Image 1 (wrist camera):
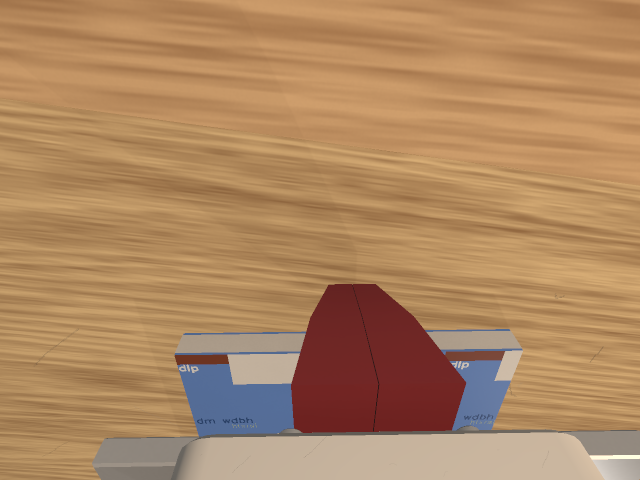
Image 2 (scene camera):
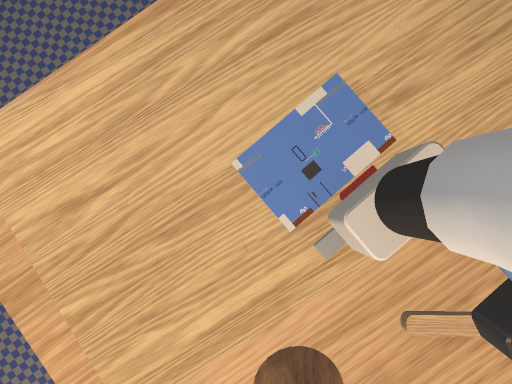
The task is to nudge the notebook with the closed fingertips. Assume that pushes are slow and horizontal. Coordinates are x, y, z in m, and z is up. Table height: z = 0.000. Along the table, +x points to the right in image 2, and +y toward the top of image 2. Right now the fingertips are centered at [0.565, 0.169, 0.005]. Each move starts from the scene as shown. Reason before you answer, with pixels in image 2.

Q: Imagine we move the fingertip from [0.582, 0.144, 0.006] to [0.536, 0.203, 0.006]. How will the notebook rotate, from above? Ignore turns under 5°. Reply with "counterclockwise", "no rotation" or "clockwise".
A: Center of mass: [312, 152]
Path: [375, 230] to [323, 165]
The line of the push goes through the center of mass.
That leaves almost no lever to turn it.
Answer: no rotation

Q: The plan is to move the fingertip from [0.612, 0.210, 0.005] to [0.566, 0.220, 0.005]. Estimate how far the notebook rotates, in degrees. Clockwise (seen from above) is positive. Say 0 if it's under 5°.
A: Center of mass: [312, 152]
Path: [406, 157] to [356, 146]
Looking along the push, its line passes 0.014 m right of the center of mass.
Pushing on the right turns it counterclockwise.
Answer: -14
